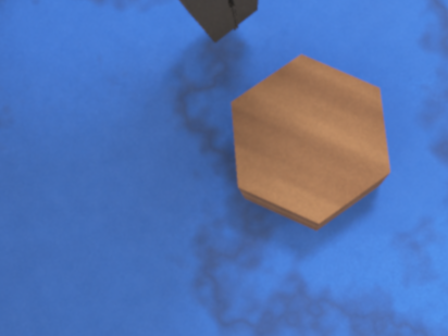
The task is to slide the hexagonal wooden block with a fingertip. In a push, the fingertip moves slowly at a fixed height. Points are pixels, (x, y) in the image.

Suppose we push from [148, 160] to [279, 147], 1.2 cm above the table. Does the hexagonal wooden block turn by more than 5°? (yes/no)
no
